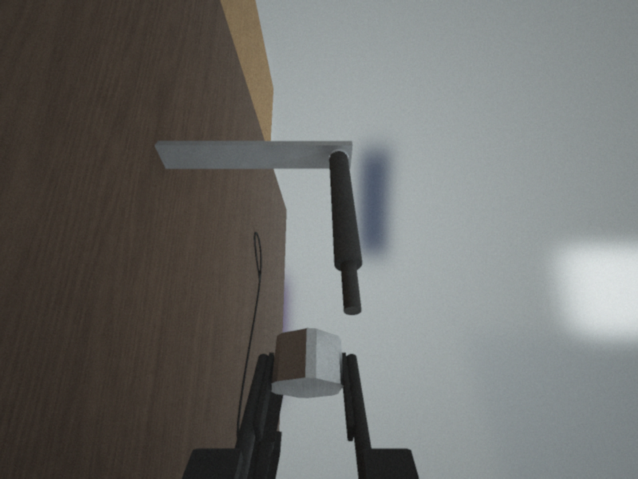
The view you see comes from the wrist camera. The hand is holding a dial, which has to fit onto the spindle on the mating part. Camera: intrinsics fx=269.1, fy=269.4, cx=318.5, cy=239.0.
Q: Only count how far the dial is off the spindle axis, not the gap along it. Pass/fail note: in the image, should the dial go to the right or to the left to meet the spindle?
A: To the right
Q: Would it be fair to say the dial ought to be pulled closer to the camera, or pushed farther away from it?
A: pulled
